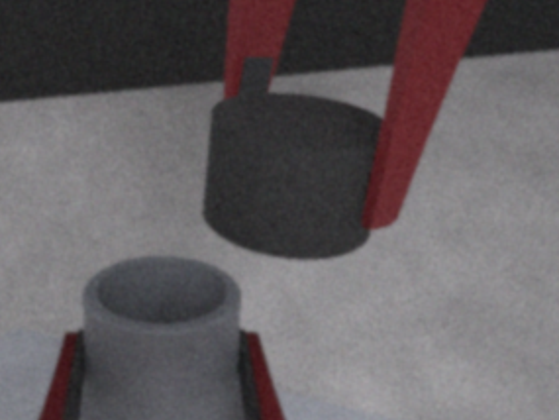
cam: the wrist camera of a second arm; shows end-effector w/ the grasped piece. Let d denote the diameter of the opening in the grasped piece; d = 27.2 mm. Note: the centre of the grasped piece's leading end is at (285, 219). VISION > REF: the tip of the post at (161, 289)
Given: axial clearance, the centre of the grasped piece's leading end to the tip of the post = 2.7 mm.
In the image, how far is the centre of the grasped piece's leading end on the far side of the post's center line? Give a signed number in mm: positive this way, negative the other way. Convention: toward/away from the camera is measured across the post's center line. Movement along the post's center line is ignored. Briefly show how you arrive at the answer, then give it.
Leading end at (285, 219), post at (161, 289)
Gap along the axis ≈ 2.7 mm
Pushed straight on, it lands at (284, 231)
Its miss has a component of 62.8 px to the far side
Scale that way ≈ 2.45 px/mm
Offset = 62.8 / 2.45 = 25.6 mm
Final answer: 25.6

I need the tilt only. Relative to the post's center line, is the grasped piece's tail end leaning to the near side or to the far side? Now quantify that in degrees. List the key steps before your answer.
If it were straight, the grasped piece would be seen about 67° from end-on
It's seen about 64° from end-on
Its tail end leans 67 - 64 = 3° to the near side, so its leading end points to the far side
Final answer: 3 degrees to the near side
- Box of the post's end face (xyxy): [85, 256, 238, 329]
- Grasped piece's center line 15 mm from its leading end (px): (296, 145)
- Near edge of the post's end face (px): (153, 329)
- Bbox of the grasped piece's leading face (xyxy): [202, 185, 369, 260]
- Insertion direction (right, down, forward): [0.00, 0.91, 0.41]
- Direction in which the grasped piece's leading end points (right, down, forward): [-0.05, 0.89, 0.46]
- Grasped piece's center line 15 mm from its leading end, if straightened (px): (290, 144)
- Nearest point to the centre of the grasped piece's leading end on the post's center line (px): (161, 274)
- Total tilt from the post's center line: 5 degrees
